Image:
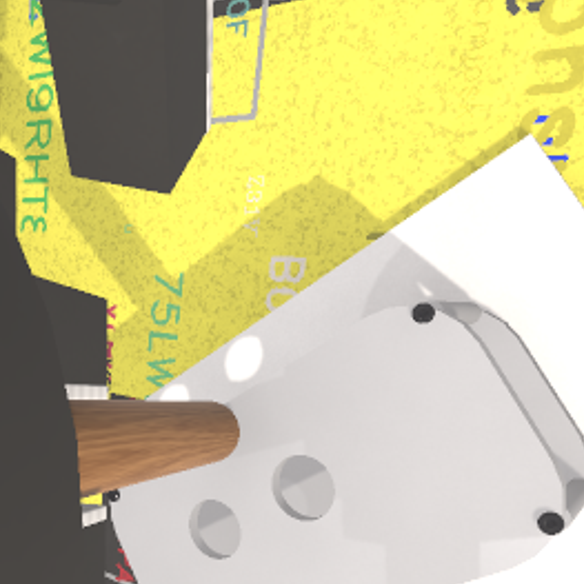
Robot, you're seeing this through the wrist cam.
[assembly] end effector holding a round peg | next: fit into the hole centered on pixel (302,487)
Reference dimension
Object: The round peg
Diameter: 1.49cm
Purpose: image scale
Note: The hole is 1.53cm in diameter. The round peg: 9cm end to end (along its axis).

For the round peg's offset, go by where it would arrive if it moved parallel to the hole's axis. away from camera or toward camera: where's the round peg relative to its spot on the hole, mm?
away from camera, 15.7 mm
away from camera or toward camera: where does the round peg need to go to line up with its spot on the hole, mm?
toward camera, 15.7 mm
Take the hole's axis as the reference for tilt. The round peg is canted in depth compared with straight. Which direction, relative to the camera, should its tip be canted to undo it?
Toward the camera
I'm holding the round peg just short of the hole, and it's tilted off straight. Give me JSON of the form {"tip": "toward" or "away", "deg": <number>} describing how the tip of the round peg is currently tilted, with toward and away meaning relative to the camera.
{"tip": "away", "deg": 17.2}
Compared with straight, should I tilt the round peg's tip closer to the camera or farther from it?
Closer to the camera.
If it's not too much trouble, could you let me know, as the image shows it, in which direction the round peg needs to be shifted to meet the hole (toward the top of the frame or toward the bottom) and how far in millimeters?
Toward the bottom of the frame, 18.8 mm
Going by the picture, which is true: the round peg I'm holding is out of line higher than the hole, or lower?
higher
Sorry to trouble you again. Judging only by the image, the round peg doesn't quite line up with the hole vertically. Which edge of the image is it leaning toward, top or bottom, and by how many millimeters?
Top, 18.8 mm
